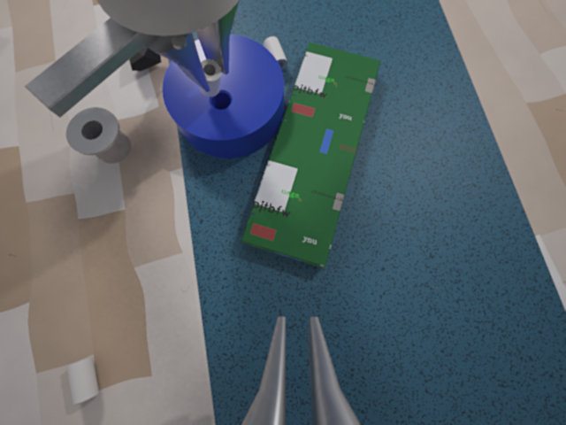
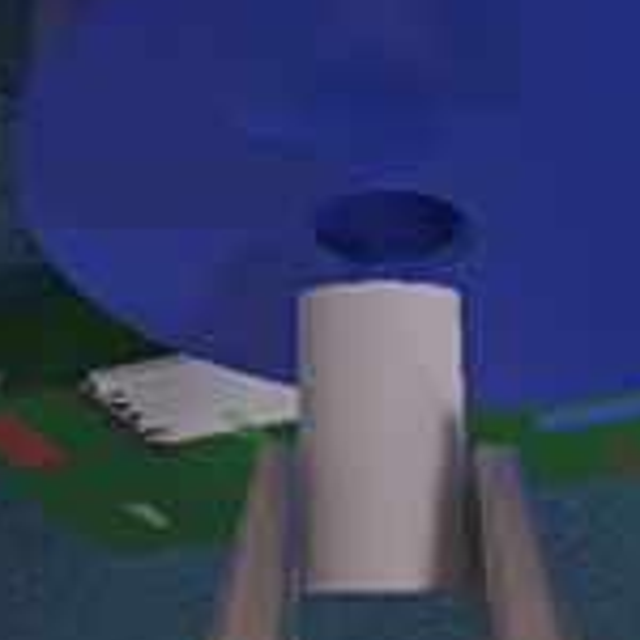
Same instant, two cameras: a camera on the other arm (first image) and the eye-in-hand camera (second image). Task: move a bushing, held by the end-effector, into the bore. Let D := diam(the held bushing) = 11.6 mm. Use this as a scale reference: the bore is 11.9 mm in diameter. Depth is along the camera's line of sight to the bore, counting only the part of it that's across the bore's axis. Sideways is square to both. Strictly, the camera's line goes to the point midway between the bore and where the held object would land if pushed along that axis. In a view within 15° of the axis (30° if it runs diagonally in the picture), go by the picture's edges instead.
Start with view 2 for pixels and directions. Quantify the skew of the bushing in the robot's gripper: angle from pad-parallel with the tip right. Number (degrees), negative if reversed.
0

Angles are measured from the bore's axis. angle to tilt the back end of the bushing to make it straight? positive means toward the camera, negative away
+19°

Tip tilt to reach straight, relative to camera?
19° away from the camera.

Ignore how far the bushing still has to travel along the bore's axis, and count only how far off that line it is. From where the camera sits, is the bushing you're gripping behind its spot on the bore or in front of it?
In front

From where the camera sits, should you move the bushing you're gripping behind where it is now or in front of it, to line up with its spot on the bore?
Behind
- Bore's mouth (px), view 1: (220, 99)
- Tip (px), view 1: (209, 86)
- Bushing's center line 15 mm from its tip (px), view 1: (209, 74)
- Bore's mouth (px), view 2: (386, 237)
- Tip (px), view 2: (378, 296)
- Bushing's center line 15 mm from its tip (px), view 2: (383, 518)
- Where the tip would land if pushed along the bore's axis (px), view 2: (375, 199)
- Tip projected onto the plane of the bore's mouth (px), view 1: (212, 95)

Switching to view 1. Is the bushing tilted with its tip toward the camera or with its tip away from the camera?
It's tilted 16° with its tip away from the camera.
